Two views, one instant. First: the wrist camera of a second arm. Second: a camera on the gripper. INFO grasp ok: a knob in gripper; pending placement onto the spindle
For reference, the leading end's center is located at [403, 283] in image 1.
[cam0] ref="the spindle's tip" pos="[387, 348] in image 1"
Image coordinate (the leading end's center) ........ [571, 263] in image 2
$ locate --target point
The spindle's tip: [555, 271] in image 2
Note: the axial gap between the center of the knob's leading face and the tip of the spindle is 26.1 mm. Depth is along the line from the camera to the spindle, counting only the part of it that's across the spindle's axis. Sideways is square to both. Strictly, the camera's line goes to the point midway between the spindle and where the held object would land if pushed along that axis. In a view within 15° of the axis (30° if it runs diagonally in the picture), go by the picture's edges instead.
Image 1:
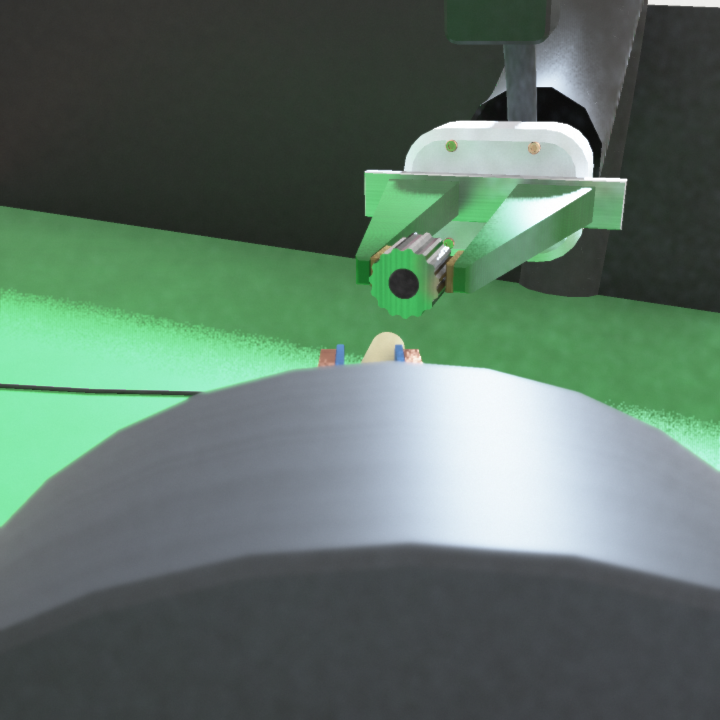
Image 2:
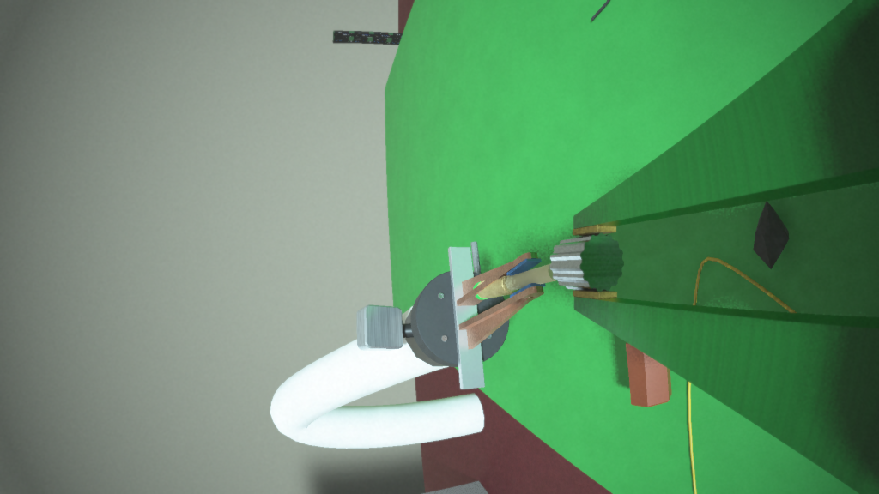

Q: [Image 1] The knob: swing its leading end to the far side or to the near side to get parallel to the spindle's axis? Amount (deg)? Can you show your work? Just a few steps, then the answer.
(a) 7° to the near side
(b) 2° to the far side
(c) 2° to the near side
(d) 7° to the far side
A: Leading end at [403, 283]
10 mm back along its center line: [413, 274]
If it were straight, that would be at [407, 276]
The difference has a component of 4.1 px to the near side
At about 3.46 px/mm, that's 4.1 / 3.46 = 1.2 mm
Its tail end leans asin(1.2 / 10) = 7° that way, so its leading end points to the far side
=> a
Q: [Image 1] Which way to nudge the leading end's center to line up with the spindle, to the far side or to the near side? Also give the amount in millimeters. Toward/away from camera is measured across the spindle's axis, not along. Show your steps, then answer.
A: Image 1: leading end at [403, 283], spindle at [387, 348]
Image 2: leading end at [571, 263], spindle at [555, 271]
Let g be the gap along the axis, d the offset away from image 1's camera, and s the offset to the right in image 1
s ≈ -3.7 mm
In image 1 it looks 17.7 mm out along the axis: 0.33 g - 0.94 d - 0.03 s = 17.7
In image 2 it looks 6.8 mm out along the axis: 0.58 g + 0.8 d + 0.18 s = 6.8
Solving: g = 26.1 mm, d = -9.6 mm
=> far side, 9.6 mm
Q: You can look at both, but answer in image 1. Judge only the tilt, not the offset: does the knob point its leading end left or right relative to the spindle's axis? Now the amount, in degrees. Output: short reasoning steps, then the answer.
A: Leading end at [403, 283]
10 mm back along its center line: [413, 274]
If it were straight, that would be at [407, 276]
The difference has a component of 4.2 px right
At about 3.54 px/mm, that's 4.2 / 3.54 = 1.2 mm
Its tail end leans asin(1.2 / 10) = 7° that way, so its leading end points left
=> left, 7°
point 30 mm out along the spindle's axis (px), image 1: [402, 316]
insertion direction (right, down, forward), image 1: [-0.17, 0.31, -0.93]
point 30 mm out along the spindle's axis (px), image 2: [597, 259]
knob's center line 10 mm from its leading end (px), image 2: [586, 262]
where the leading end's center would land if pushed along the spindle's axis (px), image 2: [537, 273]
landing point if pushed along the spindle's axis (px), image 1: [390, 308]
